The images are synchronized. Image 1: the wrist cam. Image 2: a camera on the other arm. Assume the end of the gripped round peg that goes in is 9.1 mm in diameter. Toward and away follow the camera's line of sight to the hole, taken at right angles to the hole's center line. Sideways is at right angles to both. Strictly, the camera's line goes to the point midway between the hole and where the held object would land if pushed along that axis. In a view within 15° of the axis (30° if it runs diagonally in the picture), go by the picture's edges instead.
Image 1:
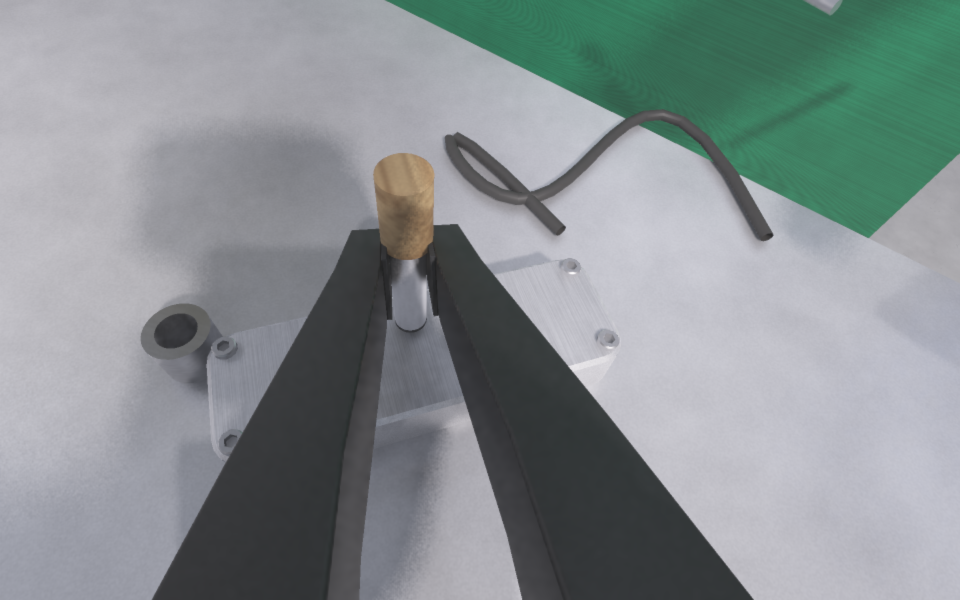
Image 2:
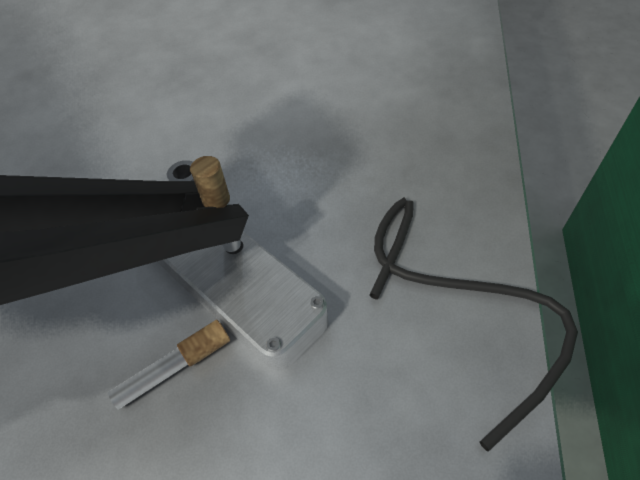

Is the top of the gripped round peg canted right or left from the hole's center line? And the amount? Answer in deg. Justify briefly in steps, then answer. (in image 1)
Tip at (410, 316)
50 mm back along its center line: (404, 192)
If it were straight, that would be at (401, 193)
The difference has a component of 3.1 px right
At about 4.8 px/mm, that's 3.1 / 4.8 = 0.6 mm
Its top leans asin(0.6 / 50) = 1° that way, so its tip points left
Answer: Right, 1 degree
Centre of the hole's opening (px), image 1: (410, 318)
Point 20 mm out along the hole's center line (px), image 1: (408, 279)
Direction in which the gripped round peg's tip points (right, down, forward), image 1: [-0.09, 0.55, 0.83]
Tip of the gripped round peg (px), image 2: (231, 244)
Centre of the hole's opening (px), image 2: (234, 246)
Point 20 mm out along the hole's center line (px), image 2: (225, 222)
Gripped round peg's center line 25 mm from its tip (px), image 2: (221, 213)
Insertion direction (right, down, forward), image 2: [0.05, 0.58, 0.81]
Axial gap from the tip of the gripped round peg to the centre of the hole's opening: 2.6 mm
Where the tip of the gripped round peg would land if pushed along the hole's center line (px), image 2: (232, 247)
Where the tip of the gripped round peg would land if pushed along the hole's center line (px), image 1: (411, 321)
